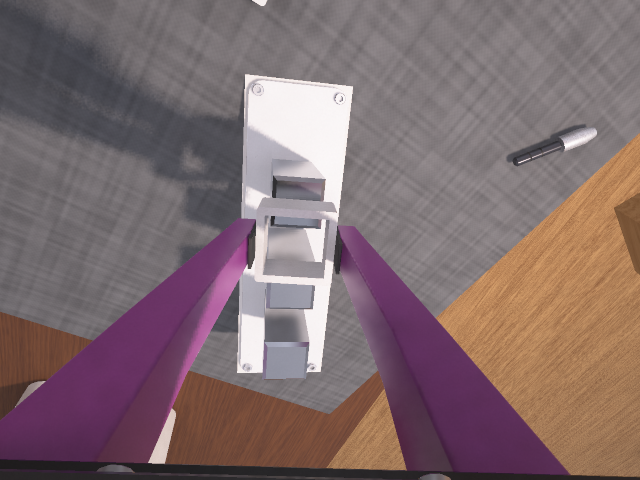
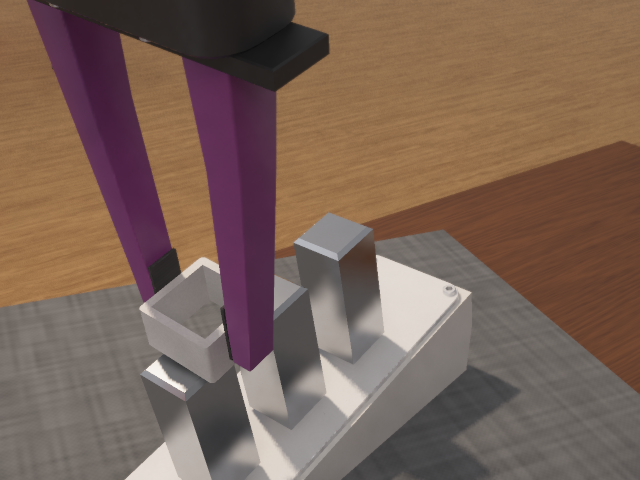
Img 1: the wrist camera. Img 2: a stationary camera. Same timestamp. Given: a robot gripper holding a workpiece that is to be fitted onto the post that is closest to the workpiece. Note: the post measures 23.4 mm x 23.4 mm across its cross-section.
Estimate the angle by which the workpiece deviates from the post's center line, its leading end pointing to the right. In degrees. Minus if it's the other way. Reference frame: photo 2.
-3

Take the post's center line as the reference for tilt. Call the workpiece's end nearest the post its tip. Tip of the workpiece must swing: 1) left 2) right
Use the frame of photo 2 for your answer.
2

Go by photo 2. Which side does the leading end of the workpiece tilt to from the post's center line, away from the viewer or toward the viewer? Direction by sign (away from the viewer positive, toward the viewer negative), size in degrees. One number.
+4

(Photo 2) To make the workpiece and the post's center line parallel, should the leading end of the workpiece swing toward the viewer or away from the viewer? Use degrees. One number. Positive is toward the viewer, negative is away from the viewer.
+4

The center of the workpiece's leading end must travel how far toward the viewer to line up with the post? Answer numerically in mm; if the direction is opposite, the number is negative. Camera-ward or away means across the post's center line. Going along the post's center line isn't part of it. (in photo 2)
+7.6

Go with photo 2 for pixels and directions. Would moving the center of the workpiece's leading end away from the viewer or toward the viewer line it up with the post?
toward
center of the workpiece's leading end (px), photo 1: (296, 234)
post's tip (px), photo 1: (298, 203)
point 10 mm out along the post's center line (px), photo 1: (299, 209)
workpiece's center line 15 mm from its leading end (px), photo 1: (295, 245)
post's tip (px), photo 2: (185, 362)
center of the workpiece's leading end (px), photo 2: (211, 335)
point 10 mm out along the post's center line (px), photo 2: (178, 342)
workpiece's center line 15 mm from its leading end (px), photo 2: (205, 306)
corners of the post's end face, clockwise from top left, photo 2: (145, 369), (185, 335), (224, 356), (184, 392)
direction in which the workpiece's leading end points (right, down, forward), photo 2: [0.05, 0.75, 0.66]
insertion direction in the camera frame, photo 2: [0.12, 0.78, 0.61]
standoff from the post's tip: 1.6 mm
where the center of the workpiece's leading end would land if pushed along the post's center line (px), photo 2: (212, 338)
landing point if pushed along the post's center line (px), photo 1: (296, 233)

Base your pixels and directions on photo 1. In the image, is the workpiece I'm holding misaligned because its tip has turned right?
Yes

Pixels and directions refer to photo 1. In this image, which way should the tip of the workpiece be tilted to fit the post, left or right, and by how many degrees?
Left, 5 degrees
